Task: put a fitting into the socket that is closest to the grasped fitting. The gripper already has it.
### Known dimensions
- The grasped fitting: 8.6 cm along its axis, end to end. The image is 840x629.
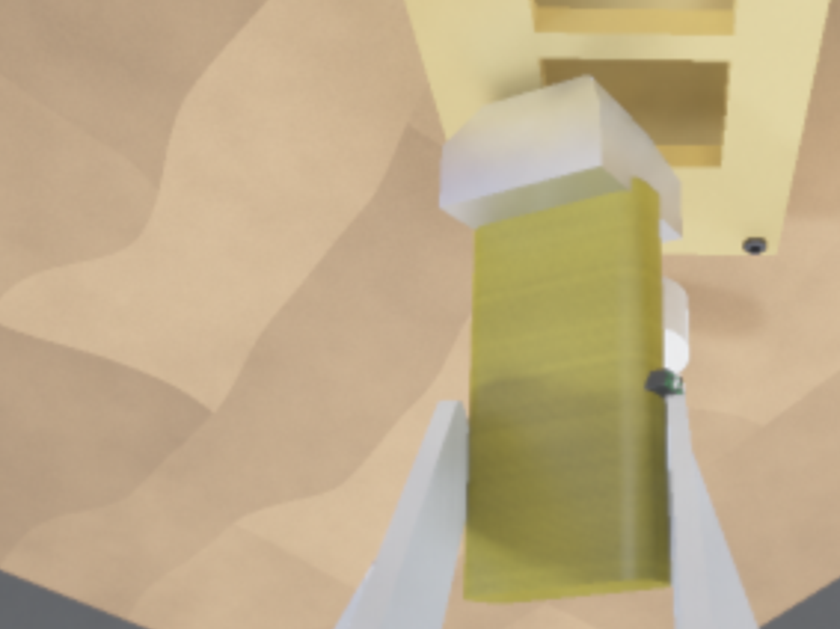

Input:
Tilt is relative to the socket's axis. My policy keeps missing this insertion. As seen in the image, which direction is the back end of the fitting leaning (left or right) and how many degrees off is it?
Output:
Right, 2 degrees
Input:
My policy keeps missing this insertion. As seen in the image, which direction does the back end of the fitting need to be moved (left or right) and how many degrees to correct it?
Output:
Left, 2 degrees
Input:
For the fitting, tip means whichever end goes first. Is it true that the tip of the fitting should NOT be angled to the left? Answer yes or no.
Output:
yes
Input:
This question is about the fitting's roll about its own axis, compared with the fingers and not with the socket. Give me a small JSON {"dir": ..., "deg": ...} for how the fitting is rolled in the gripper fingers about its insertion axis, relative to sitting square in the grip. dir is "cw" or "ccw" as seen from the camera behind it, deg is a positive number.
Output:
{"dir": "ccw", "deg": 26}
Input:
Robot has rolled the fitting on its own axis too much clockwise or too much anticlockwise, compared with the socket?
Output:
anticlockwise
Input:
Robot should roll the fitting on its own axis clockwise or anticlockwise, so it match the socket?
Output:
clockwise
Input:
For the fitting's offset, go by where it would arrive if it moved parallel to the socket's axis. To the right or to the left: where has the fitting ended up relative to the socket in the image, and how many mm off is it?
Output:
To the left, 13.1 mm
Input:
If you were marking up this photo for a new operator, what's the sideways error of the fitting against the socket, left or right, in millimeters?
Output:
Left, 13.1 mm
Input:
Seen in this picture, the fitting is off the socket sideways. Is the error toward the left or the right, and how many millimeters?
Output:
Toward the left, 13.1 mm
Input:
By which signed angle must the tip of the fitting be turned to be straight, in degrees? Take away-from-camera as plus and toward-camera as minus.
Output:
+5°
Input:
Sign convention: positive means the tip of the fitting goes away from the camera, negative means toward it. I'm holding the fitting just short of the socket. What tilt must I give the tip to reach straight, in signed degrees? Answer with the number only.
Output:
5
